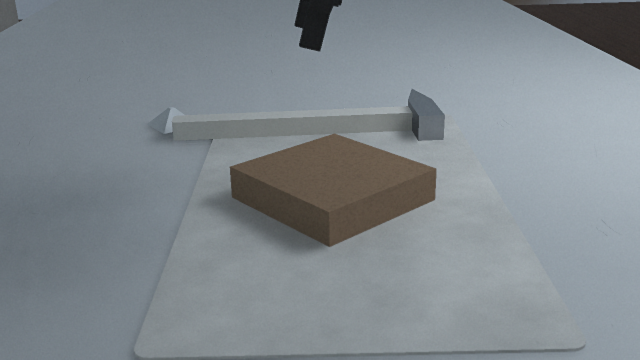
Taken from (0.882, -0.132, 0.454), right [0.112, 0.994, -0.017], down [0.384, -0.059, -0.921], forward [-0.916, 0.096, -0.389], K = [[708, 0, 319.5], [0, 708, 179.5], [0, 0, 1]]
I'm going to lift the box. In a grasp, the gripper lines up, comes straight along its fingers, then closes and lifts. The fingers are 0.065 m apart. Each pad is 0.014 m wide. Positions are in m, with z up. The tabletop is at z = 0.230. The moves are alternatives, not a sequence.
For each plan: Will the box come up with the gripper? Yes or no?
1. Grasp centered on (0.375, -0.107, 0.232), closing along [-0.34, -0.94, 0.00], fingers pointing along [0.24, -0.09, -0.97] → No
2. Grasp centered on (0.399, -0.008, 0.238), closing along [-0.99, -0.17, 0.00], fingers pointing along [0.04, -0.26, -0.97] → No
